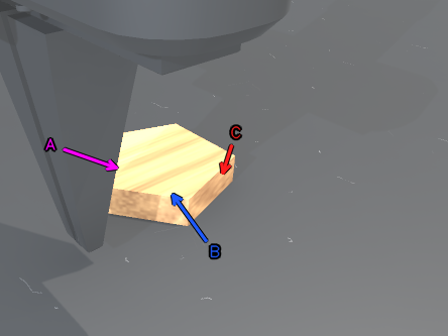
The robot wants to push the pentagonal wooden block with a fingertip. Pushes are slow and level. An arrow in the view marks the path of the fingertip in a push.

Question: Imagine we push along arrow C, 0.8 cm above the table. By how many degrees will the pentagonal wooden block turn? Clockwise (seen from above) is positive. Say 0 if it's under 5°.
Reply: 15
